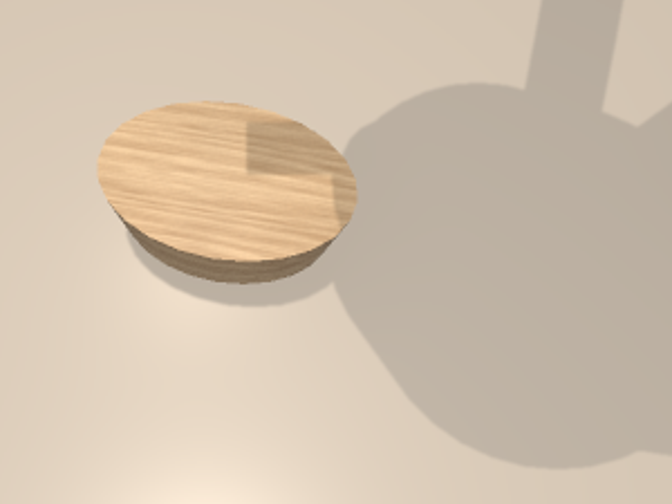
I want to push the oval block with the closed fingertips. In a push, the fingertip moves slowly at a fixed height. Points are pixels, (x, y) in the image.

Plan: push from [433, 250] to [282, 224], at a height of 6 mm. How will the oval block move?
It slides along with almost no turn.
